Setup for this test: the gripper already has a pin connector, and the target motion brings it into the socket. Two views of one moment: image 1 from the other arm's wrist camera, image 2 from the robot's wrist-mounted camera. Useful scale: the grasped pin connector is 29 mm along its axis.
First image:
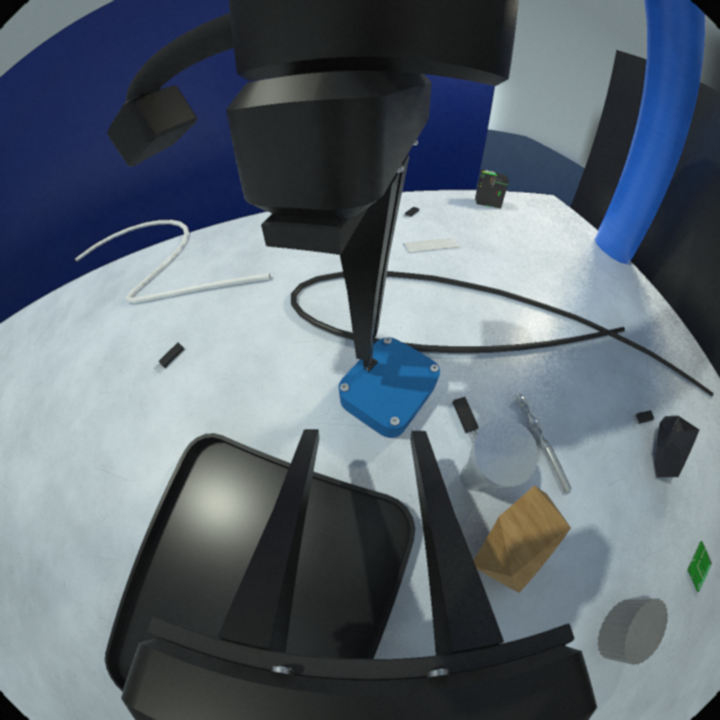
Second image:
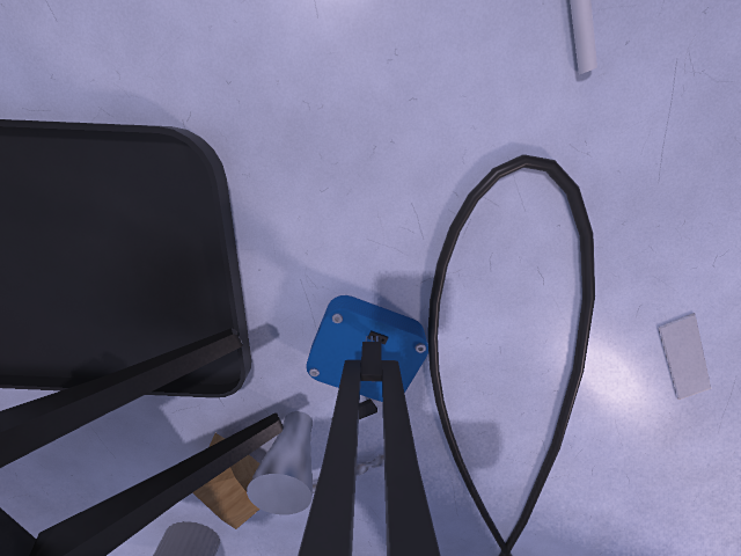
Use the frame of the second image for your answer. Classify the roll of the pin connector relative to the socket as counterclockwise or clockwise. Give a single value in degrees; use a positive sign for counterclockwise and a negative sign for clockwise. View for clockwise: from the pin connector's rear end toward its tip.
+22

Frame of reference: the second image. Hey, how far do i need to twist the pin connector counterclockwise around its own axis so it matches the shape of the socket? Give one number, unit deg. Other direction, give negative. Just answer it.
-22

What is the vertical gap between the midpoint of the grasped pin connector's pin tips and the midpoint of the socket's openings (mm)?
0.2

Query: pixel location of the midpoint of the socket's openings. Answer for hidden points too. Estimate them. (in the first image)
(370, 364)

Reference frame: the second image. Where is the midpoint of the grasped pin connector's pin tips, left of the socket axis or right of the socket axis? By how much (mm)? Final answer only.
3.0 mm left

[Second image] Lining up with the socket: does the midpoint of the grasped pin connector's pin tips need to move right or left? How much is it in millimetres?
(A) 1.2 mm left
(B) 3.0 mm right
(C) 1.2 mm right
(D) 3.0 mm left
B

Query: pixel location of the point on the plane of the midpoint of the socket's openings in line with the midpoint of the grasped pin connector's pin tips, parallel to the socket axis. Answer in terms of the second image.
(371, 336)

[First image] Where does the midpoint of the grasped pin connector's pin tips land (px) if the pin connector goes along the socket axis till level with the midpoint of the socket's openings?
(367, 367)

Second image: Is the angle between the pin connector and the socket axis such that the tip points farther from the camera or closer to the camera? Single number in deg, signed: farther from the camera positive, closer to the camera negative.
0

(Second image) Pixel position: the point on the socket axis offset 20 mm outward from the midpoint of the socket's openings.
(378, 365)

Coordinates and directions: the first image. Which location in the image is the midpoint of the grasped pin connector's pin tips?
(367, 367)

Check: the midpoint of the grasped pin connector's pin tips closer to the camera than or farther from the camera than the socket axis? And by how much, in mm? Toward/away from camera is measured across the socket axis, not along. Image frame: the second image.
1.2 mm closer

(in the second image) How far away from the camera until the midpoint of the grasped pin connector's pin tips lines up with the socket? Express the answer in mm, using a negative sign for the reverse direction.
+1.2

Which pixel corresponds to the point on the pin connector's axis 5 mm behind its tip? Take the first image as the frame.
(367, 362)

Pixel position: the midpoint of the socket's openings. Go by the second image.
(378, 338)

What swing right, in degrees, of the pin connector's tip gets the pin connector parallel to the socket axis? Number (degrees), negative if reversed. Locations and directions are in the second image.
0

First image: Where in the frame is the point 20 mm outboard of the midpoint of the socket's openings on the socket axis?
(371, 343)

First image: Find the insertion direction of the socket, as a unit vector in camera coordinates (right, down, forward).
[0.00, 0.58, 0.82]

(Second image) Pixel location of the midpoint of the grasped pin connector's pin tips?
(371, 336)

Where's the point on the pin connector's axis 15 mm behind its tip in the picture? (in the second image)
(371, 356)
